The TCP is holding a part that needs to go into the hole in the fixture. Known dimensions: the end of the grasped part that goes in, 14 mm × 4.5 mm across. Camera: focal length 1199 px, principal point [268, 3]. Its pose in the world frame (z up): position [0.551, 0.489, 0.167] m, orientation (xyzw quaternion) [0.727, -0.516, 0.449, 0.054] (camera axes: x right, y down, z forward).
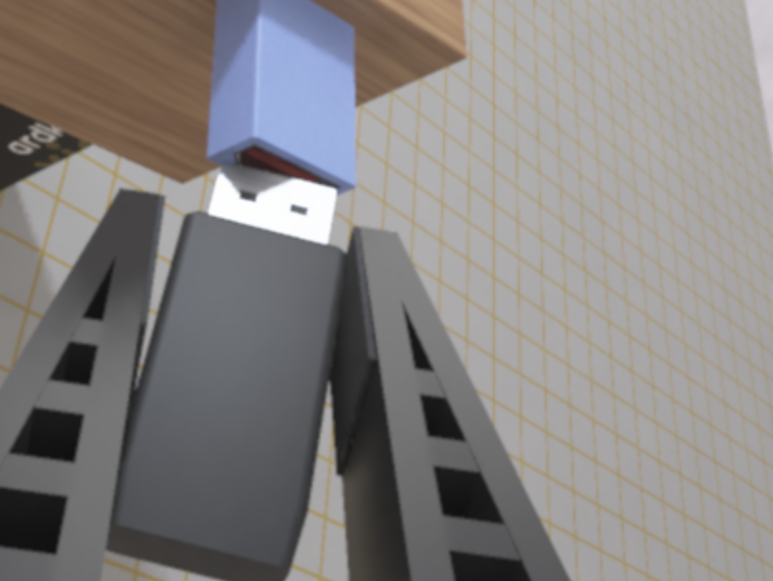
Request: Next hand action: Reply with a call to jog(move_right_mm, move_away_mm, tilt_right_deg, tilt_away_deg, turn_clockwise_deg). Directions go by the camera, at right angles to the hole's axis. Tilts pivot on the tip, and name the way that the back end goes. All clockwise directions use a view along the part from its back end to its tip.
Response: jog(0.7, 0.2, 9, 9, 36)

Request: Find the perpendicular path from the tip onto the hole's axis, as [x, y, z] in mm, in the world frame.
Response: [0.0, -0.6, 0.4]

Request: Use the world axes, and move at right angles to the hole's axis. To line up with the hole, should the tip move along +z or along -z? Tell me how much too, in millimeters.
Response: 0.4 mm +z

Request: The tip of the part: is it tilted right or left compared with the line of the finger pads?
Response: right

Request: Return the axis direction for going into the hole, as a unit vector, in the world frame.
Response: [1.00, 0.05, 0.00]
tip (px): [276, 184]
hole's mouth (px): [282, 173]
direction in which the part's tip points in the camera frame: [0.18, -0.71, 0.68]
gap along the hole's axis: 1.6 mm
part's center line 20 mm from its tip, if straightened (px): [272, 346]
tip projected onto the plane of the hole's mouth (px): [277, 172]
